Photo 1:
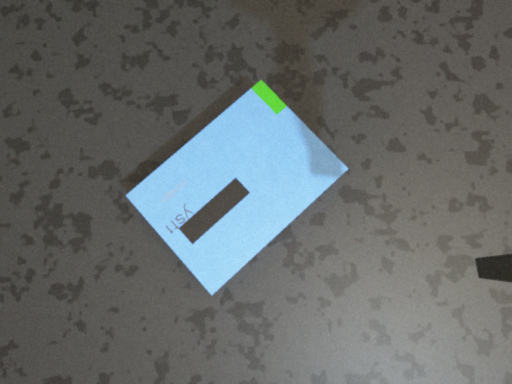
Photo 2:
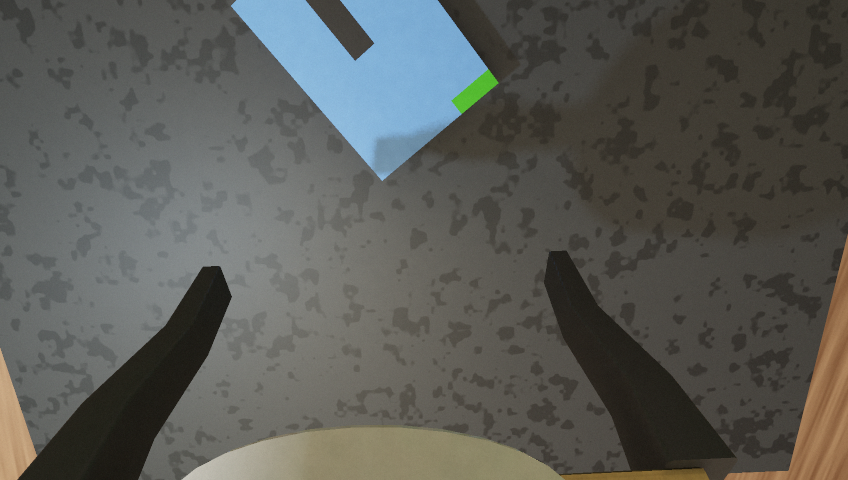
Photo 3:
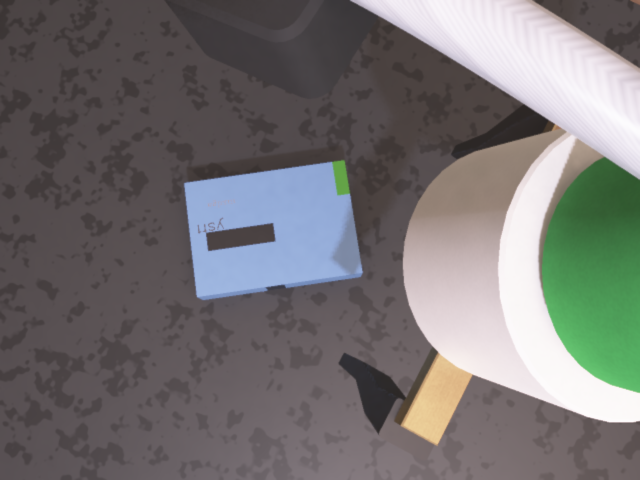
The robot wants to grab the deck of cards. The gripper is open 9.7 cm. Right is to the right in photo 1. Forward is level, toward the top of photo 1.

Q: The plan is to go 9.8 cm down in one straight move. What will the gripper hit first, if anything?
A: The table
